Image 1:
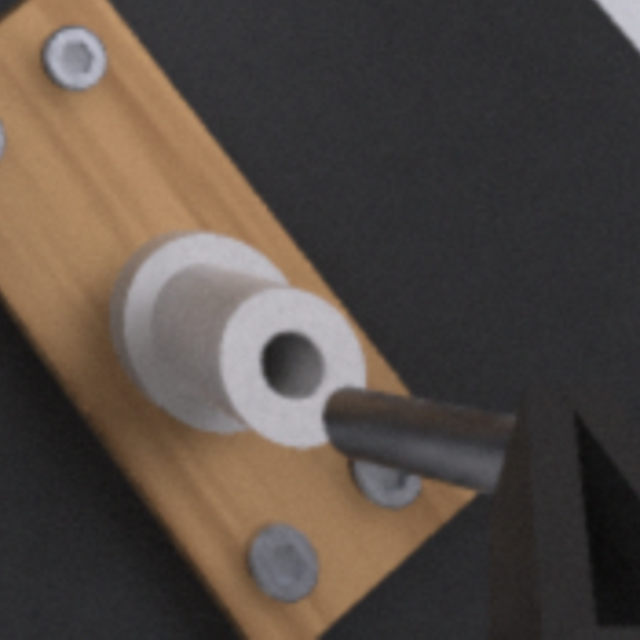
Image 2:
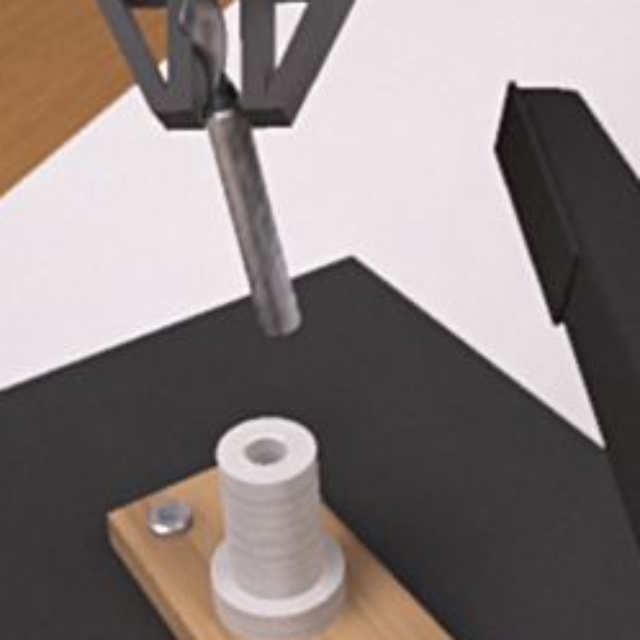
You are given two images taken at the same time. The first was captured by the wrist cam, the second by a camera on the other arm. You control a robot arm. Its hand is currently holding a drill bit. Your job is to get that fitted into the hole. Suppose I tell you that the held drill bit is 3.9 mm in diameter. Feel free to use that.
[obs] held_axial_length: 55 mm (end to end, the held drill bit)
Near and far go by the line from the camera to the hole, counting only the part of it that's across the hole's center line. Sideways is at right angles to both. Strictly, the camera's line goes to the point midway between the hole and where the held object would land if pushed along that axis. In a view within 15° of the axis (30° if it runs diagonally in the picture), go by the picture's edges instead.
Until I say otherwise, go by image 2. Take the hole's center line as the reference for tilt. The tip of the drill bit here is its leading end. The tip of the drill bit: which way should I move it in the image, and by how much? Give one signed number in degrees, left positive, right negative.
8°
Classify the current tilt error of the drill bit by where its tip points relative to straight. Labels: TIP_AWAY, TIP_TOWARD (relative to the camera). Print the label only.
TIP_AWAY
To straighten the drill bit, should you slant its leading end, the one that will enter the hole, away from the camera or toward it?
toward
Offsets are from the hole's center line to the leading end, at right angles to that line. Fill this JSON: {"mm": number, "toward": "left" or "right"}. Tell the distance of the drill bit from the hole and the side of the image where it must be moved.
{"mm": 2, "toward": "left"}
